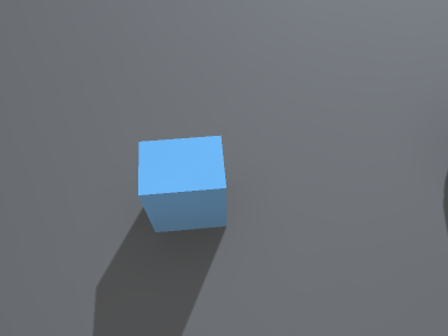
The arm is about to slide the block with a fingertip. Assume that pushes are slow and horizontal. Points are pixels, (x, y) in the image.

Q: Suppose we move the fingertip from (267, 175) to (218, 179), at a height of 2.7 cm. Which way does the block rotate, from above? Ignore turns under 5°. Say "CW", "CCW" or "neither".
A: neither
